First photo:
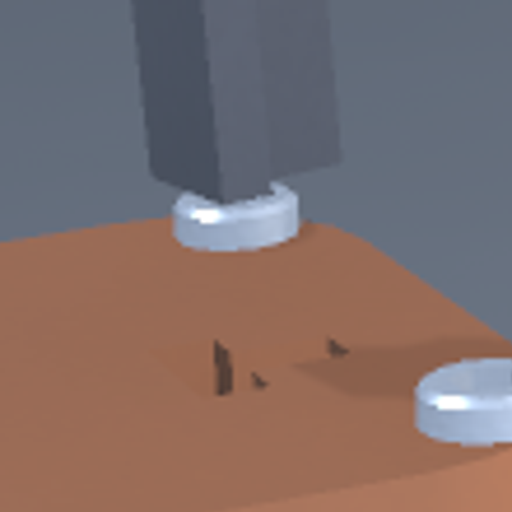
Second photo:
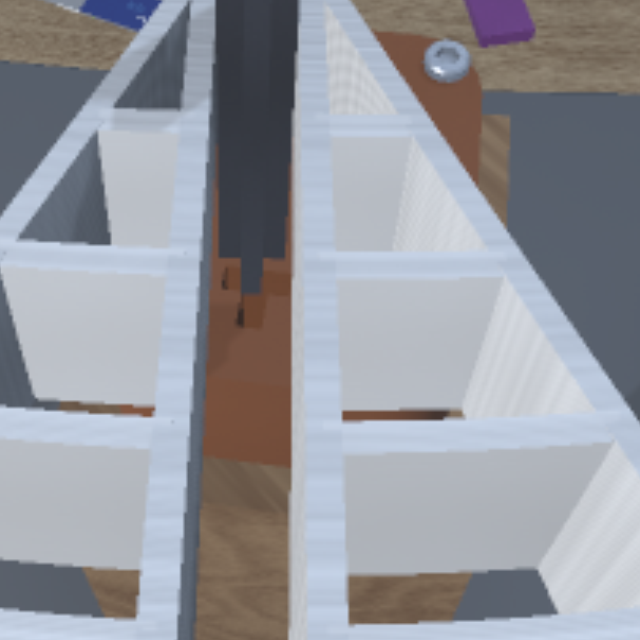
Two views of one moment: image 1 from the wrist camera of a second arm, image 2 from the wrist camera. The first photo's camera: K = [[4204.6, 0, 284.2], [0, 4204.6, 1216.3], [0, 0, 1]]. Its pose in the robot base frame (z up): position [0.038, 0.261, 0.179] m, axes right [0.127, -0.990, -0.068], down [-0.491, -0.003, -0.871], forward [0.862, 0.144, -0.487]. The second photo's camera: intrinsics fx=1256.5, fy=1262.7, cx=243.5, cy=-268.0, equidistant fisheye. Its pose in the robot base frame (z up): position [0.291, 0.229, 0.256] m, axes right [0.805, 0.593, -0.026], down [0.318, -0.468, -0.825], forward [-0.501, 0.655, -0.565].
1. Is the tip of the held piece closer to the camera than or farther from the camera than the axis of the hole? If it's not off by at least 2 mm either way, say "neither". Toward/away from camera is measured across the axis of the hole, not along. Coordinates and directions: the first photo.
neither
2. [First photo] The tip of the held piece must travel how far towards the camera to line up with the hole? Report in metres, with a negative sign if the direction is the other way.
+0.0003
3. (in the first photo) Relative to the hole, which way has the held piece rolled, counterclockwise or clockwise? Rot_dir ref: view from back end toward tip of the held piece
counterclockwise
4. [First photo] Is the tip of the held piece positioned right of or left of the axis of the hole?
right
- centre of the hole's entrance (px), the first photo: [257, 359]
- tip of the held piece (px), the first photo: [258, 175]
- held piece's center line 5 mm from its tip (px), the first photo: [248, 73]
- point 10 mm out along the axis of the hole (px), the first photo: [242, 161]
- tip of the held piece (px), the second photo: [251, 266]
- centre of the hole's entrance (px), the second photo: [254, 298]
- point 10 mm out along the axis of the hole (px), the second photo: [252, 257]
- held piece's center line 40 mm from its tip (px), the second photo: [256, 48]
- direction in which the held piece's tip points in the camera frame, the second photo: [-0.01, 0.83, 0.56]
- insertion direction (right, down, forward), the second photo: [0.03, 0.82, 0.57]
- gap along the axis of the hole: 0.0092 m
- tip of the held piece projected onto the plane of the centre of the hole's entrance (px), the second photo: [253, 303]
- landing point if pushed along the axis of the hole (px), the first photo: [271, 356]
